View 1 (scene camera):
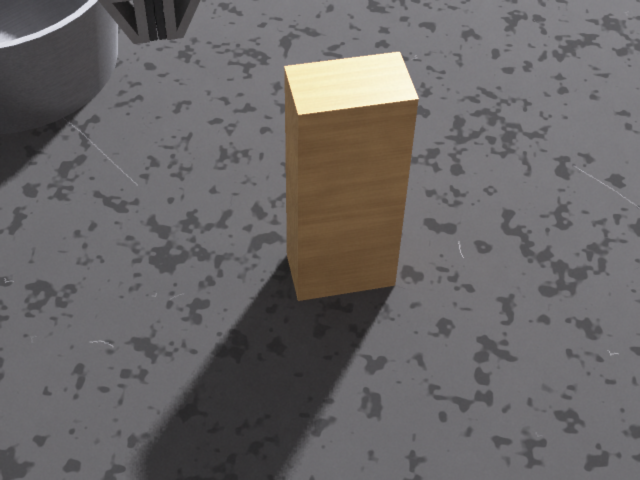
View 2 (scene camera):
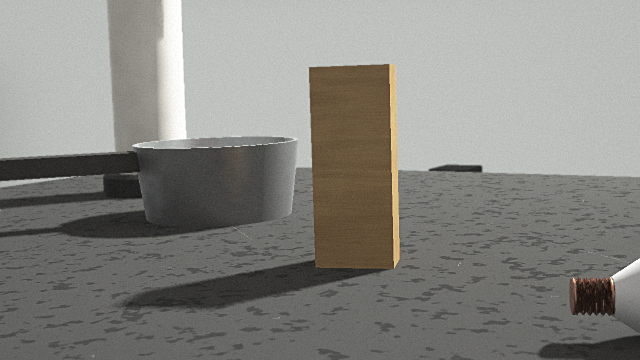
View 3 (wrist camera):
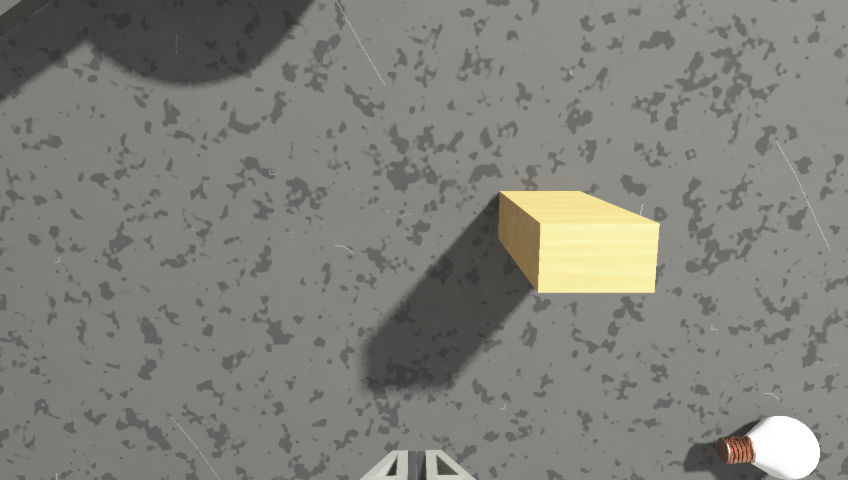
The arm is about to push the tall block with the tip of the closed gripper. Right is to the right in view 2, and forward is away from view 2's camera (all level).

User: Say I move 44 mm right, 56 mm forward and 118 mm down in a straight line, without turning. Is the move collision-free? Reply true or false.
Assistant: false
